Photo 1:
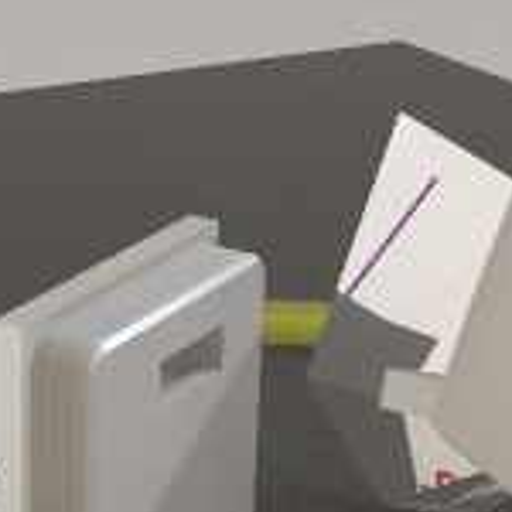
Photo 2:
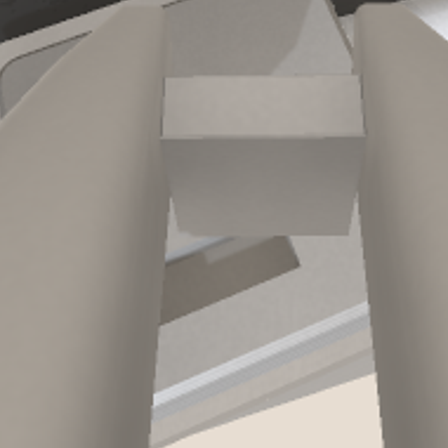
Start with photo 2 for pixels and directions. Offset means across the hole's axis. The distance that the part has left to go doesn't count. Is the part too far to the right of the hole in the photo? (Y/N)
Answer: Y
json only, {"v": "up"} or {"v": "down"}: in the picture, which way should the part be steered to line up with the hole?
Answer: {"v": "up"}
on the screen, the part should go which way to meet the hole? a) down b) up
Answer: b
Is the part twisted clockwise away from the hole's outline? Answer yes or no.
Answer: Yes
